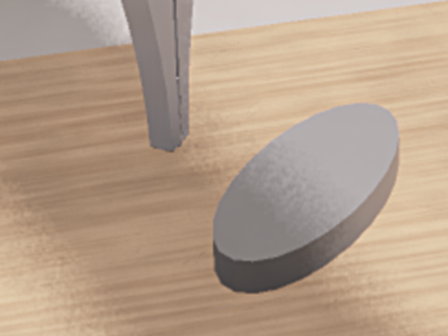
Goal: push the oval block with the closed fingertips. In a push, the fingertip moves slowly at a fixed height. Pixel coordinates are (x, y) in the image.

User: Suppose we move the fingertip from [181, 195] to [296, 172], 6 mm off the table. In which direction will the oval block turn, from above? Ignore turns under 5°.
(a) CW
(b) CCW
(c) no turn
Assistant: a
